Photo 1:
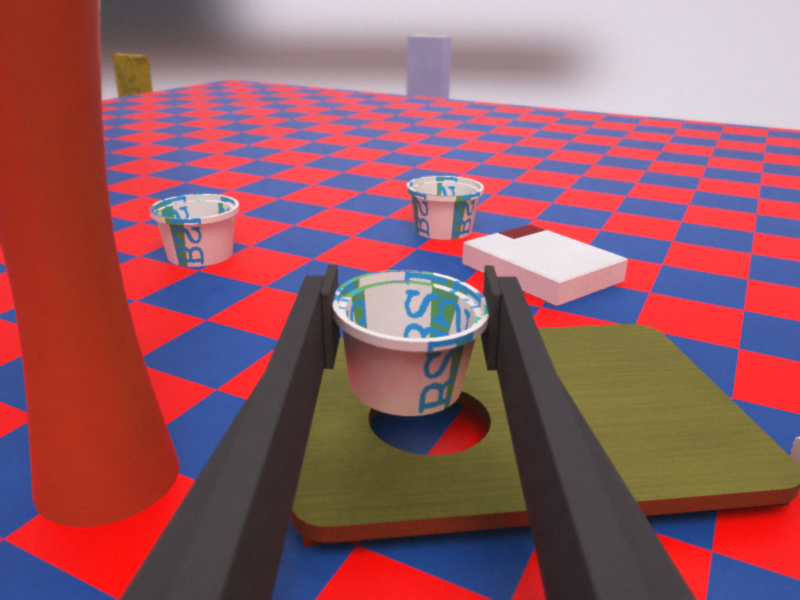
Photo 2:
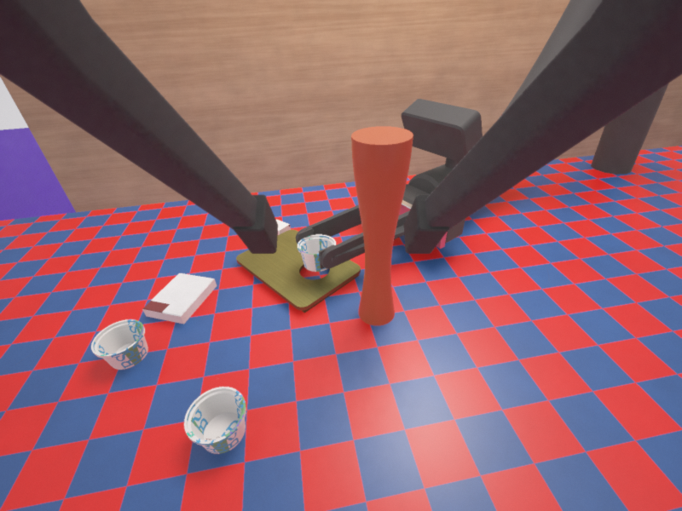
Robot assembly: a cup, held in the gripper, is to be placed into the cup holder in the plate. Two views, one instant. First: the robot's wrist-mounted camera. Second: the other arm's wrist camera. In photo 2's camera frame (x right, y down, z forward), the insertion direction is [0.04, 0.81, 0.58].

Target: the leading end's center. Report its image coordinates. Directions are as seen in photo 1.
(405, 382)
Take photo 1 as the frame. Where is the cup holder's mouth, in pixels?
(429, 417)
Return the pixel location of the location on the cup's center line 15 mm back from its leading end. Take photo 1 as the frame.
(409, 317)
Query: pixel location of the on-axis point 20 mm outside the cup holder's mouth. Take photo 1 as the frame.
(432, 333)
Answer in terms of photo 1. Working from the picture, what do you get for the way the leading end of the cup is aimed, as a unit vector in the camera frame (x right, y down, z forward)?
[-0.05, 0.89, 0.45]
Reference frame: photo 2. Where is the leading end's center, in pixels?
(318, 263)
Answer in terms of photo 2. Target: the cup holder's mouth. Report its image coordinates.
(314, 269)
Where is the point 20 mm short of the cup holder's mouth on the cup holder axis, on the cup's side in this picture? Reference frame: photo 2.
(312, 250)
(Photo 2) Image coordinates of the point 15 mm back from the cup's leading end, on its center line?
(316, 247)
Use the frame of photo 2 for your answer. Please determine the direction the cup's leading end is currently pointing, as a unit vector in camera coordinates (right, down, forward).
[0.04, 0.84, 0.54]
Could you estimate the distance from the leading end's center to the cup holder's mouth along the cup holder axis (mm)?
9.2 mm
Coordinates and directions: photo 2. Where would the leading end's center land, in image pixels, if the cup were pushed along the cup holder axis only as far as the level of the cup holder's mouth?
(319, 272)
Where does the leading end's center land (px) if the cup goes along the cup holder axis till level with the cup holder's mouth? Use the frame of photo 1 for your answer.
(404, 420)
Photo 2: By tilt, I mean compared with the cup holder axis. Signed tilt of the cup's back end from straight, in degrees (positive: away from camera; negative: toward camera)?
+3°
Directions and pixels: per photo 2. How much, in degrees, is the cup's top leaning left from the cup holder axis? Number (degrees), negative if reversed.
0
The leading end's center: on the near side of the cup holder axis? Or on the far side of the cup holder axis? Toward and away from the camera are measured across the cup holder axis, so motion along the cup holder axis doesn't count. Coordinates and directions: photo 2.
near side
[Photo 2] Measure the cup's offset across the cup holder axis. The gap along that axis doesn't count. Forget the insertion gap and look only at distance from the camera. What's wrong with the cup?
Too close to the camera.
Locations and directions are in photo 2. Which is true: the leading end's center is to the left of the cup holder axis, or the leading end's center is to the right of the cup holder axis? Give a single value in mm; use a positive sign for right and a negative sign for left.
+3.7
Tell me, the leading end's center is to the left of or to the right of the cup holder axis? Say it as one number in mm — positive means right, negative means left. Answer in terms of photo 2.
+3.7
